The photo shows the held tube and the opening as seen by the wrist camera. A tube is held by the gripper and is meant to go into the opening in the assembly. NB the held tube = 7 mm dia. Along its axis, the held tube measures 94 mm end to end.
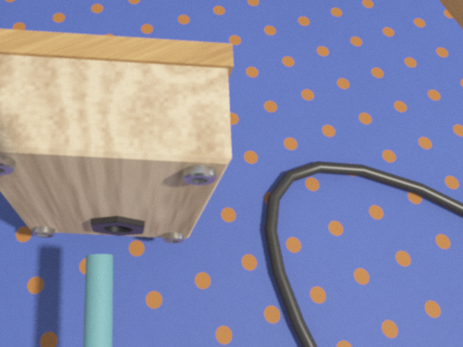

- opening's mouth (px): (117, 229)
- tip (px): (99, 255)
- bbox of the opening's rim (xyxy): [103, 226, 132, 232]
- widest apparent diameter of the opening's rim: 29 px
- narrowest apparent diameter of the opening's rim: 7 px
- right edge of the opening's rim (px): (132, 230)
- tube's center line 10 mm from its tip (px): (98, 296)
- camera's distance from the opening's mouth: 13.8 cm
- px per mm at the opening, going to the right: 3.5
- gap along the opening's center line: 8.9 mm
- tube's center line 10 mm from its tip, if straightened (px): (95, 296)
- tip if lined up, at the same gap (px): (115, 261)
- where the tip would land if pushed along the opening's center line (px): (102, 221)

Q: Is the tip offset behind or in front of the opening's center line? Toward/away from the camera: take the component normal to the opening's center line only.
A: in front

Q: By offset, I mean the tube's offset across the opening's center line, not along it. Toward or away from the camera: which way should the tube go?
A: Away from the camera

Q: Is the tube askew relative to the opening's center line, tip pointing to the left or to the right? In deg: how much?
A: left, 4 degrees

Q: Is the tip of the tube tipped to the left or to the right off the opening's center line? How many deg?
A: left, 4 degrees

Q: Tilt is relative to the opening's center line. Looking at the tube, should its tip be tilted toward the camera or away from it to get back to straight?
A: away

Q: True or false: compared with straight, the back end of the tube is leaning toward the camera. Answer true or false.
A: false
